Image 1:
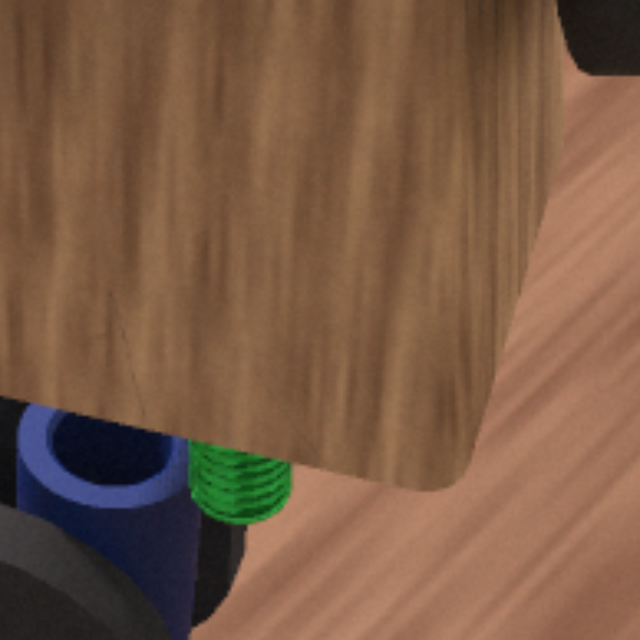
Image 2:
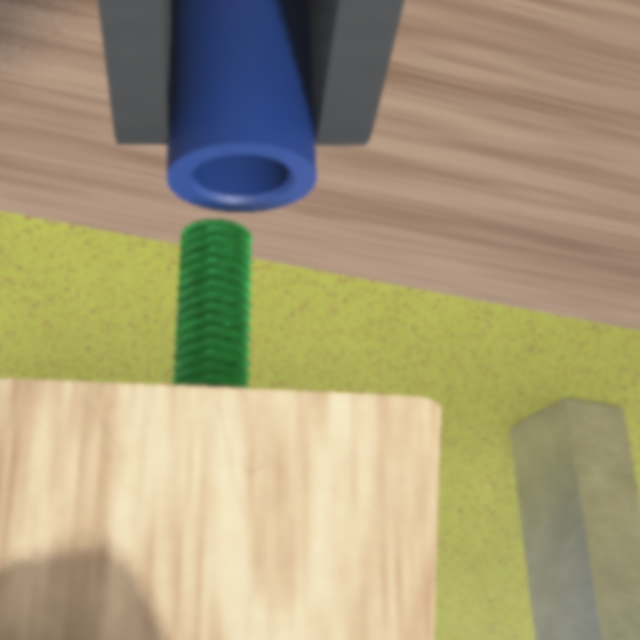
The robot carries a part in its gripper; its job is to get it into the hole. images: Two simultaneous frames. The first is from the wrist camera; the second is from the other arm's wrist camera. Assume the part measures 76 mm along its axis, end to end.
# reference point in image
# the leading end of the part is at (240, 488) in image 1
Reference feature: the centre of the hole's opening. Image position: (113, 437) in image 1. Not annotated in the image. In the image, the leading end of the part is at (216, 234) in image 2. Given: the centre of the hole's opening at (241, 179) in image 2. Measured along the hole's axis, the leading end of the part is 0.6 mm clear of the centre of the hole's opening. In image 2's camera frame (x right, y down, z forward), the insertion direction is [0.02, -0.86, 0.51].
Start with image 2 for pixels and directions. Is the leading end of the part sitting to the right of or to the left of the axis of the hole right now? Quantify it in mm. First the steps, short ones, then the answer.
Tip at (216, 234), hole at (241, 179)
Gap along the axis ≈ 0.6 mm
Pushed straight in, it lands at (216, 227)
Its miss has a component of 25.5 px to the left
Scale that way ≈ 12.8 px/mm
Offset = 25.5 / 12.8 = 2.0 mm
Answer: left, 2.0 mm

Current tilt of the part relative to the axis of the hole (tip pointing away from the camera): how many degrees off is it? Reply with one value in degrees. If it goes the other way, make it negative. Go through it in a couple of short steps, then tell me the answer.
If it were straight, the part would be seen about 65° from end-on
It's seen about 61° from end-on
Its tail end leans 65 - 61 = 4° nearer to the camera, so its tip points further from the camera
Answer: 4

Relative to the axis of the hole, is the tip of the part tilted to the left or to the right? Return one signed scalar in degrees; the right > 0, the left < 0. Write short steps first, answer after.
Tip at (216, 234)
20 mm back along its center line: (207, 478)
If it were straight, that would be at (216, 483)
The difference has a component of 9.2 px to the left
At about 13.78 px/mm, that's 9.2 / 13.78 = 0.7 mm
Its tail end leans asin(0.7 / 20) = 2° that way, so its tip points to the right
Answer: 2

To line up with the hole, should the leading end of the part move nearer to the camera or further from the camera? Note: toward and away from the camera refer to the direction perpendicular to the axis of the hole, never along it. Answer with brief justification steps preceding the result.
Image 2: tip at (216, 234), hole at (241, 179)
Image 1: tip at (240, 488), hole at (113, 437)
Let g be the gap along the axis, d the offset away from image 2's camera, and s the offset to the right in image 2
s ≈ -2.0 mm
In image 2 it looks 4.4 mm out along the axis: 0.89 g + 0.46 d + 0.01 s = 4.4
In image 1 it looks 7.5 mm across the axis (right is positive): 0.96 d + 0.26 s = 7.5
Solving: g = 0.6 mm, d = 8.4 mm
Answer: nearer
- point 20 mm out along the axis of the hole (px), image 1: (129, 174)
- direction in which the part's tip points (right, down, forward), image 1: [0.02, 0.81, 0.59]
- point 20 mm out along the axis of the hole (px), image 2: (244, 442)
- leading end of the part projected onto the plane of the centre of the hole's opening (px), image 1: (239, 496)

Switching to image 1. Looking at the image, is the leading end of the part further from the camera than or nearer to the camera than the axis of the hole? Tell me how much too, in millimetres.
nearer, 3.8 mm
